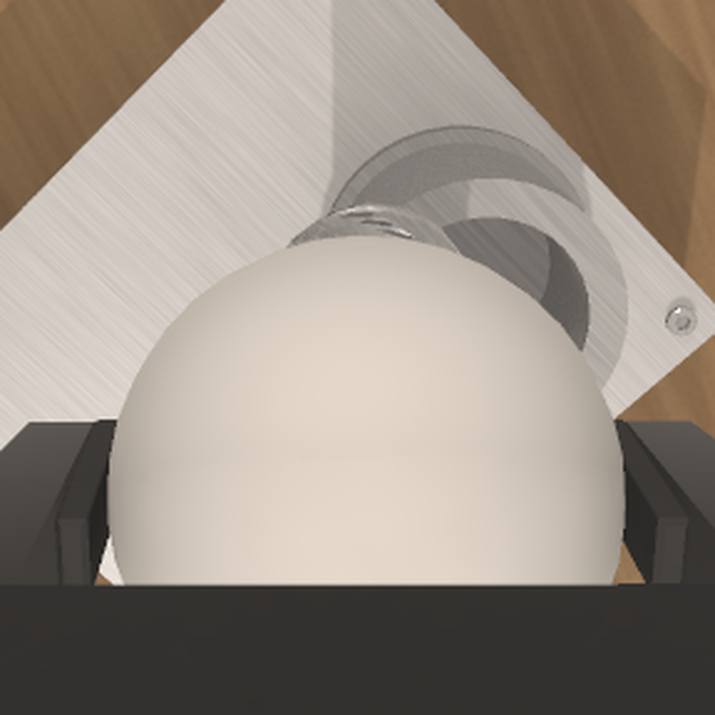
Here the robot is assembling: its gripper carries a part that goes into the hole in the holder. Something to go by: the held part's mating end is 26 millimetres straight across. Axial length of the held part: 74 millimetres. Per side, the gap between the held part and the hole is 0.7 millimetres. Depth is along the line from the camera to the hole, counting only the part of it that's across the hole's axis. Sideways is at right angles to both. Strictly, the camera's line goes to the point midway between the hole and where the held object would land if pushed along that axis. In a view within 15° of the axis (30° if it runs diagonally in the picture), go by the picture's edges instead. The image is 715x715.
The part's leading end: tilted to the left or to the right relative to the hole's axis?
Right
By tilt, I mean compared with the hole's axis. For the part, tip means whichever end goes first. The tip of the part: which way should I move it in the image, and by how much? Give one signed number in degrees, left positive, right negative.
4°
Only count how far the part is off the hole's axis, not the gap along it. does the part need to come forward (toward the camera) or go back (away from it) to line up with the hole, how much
back, 8.9 mm
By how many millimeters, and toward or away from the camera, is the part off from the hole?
8.9 mm toward the camera.
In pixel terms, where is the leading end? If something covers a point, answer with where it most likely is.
(371,301)
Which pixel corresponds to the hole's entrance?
(484,320)
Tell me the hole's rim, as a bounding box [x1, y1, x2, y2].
[379, 218, 589, 417]
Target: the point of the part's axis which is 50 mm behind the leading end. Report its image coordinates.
(364,471)
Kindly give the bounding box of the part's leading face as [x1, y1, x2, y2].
[278, 209, 466, 389]
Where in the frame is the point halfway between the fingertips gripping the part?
(358,451)
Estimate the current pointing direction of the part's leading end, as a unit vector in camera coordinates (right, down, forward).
[0.07, -0.29, 0.95]
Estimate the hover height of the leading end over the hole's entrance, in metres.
0.0045 m
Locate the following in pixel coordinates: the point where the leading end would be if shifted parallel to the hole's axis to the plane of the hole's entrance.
(369,291)
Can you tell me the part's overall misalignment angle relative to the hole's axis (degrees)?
4°
